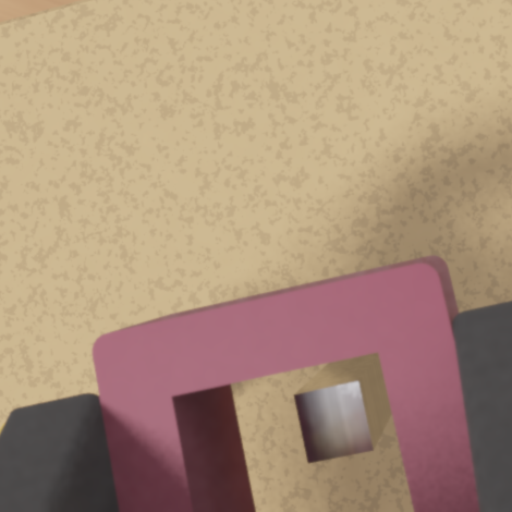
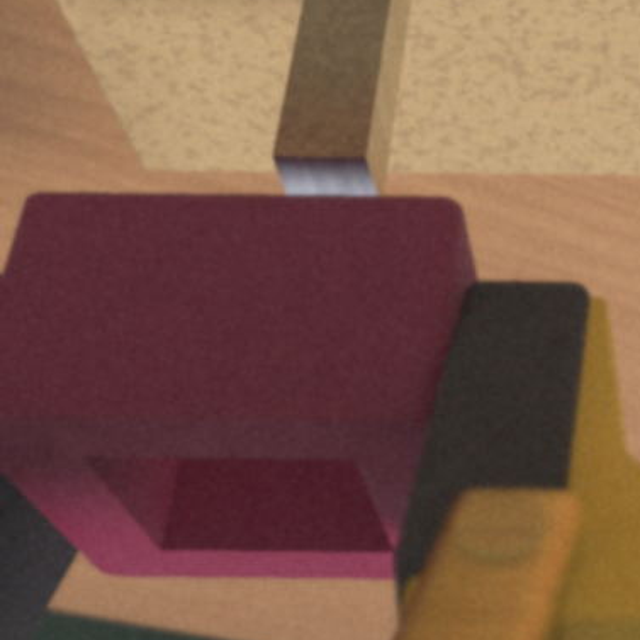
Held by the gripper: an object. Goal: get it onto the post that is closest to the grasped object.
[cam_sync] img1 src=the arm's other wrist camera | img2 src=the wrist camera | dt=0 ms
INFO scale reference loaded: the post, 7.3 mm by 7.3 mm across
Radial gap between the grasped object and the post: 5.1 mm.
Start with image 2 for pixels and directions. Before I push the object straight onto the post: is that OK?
Yes. It's lined up and straight, so slide it straight on.
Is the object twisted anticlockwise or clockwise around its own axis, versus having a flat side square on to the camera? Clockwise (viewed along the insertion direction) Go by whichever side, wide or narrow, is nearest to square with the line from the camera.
Anticlockwise
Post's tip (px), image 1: [333, 422]
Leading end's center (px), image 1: [331, 437]
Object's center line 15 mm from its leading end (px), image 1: [299, 481]
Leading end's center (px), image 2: [287, 299]
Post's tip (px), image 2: [328, 183]
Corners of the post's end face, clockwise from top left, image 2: [271, 156], [366, 157], [381, 208], [291, 207]
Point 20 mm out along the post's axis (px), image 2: [288, 416]
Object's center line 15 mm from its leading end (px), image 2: [253, 488]
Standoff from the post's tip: 10 mm
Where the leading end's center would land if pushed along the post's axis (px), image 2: [308, 185]
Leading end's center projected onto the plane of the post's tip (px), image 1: [347, 415]
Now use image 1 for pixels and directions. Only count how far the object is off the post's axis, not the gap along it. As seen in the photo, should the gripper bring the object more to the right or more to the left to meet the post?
It should bring it more to the left.
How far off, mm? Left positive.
-2 mm
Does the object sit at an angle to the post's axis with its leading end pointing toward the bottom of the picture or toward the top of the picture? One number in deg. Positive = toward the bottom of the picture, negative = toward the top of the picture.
0
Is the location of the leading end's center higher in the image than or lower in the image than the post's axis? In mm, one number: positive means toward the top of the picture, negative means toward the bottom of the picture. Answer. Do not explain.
1
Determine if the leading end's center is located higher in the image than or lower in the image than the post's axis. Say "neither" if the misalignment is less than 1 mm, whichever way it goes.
neither
